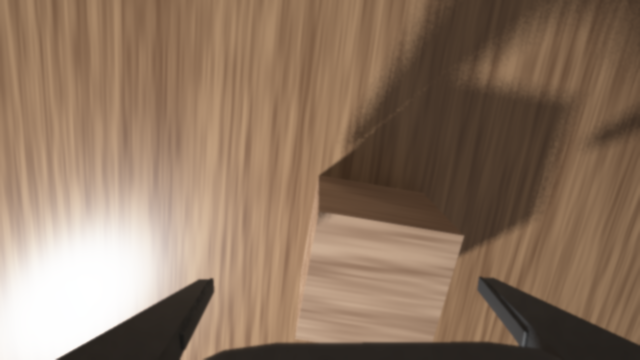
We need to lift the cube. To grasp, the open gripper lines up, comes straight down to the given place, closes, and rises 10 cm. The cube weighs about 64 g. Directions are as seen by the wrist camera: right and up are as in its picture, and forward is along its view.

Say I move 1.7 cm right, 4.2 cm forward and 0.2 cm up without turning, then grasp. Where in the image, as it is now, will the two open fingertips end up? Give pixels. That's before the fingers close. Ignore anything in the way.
(279, 253) and (475, 252)

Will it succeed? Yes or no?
Yes
